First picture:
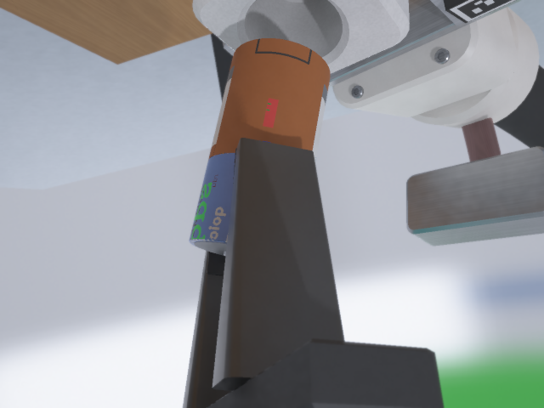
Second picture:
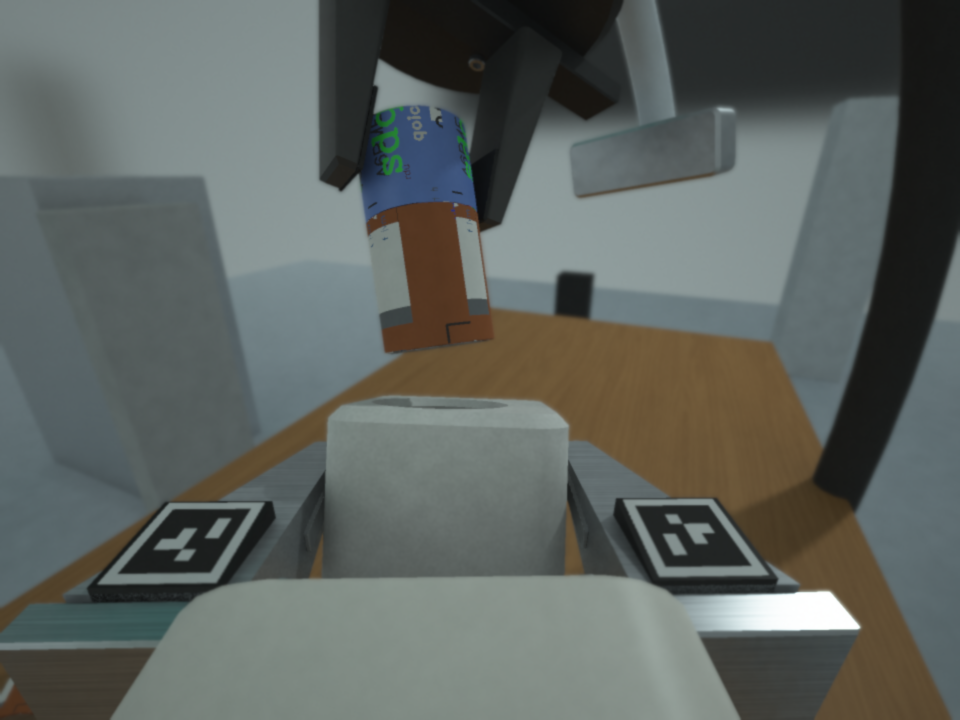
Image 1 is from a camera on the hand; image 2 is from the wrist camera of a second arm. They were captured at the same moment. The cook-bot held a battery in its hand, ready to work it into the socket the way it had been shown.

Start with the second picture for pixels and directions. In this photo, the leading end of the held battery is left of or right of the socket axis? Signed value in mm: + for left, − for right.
+0.5
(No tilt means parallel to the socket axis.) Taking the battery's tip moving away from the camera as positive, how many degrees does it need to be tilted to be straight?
-2°
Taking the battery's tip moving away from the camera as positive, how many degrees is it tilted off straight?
2°
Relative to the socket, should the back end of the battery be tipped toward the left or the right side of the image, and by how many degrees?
Toward the right side, 10 degrees
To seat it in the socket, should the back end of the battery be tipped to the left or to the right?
right
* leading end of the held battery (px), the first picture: (281, 68)
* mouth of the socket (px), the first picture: (292, 34)
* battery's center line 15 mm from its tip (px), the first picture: (271, 119)
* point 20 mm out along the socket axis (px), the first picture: (287, 93)
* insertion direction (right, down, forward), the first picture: [0.09, -0.91, 0.40]
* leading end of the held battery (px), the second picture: (440, 347)
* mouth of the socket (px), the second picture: (440, 402)
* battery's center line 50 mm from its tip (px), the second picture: (410, 135)
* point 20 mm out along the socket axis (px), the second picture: (443, 316)
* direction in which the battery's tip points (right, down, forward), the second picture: [0.14, 0.99, 0.02]
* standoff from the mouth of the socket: 12.9 mm
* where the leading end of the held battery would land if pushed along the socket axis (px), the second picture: (438, 402)
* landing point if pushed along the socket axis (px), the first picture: (285, 30)
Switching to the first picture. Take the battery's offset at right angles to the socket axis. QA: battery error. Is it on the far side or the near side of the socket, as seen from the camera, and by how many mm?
Near side, 1.1 mm
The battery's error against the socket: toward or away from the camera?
Toward
